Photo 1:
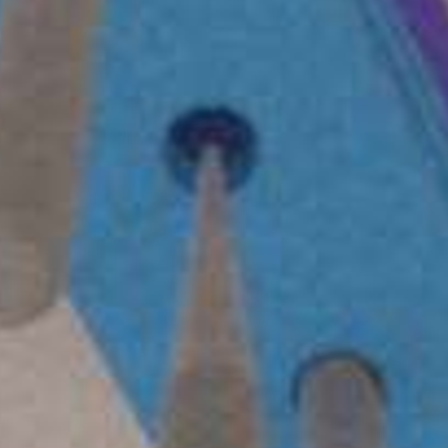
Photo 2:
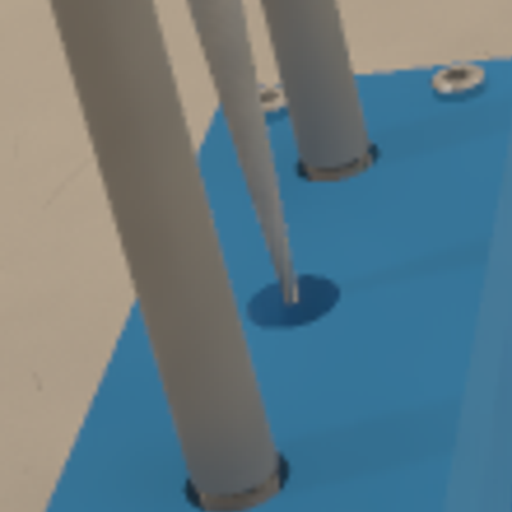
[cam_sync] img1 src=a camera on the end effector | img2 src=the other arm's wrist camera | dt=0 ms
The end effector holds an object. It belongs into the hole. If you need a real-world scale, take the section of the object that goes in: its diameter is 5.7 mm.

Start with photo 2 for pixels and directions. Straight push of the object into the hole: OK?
Yes. It's lined up and straight, so push it straight in.
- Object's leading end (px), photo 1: (210, 152)
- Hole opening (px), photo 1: (210, 151)
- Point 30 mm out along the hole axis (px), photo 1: (210, 315)
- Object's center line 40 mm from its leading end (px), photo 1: (210, 384)
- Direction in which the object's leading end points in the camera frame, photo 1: [0.00, -0.38, 0.92]
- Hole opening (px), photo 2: (292, 301)
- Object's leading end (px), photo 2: (292, 300)
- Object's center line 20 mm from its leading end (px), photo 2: (235, 79)
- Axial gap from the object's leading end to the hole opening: 0.2 mm
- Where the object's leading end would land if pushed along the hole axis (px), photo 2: (292, 301)
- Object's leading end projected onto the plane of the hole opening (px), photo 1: (210, 151)
